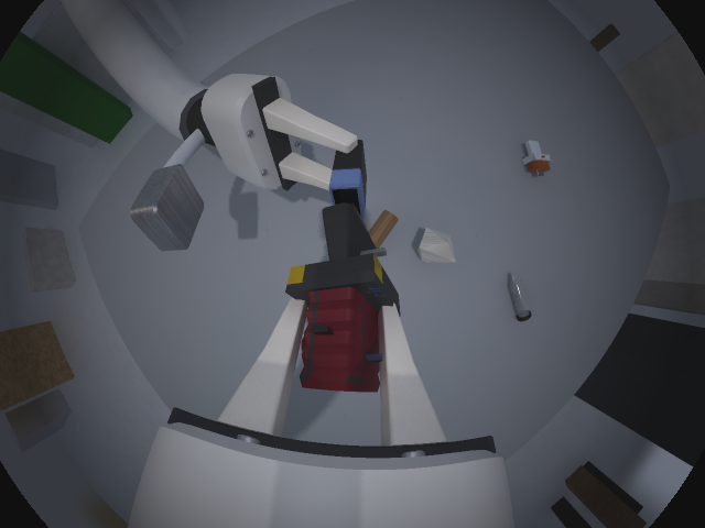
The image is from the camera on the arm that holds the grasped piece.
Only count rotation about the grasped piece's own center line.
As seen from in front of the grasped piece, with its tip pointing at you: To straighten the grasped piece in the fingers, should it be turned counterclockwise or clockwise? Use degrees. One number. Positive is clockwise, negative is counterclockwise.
-25
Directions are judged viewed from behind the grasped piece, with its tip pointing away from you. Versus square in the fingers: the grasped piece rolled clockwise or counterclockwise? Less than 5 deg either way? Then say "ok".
Counterclockwise
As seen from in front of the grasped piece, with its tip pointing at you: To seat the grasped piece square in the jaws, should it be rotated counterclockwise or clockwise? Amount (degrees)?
Counterclockwise, 25 deg
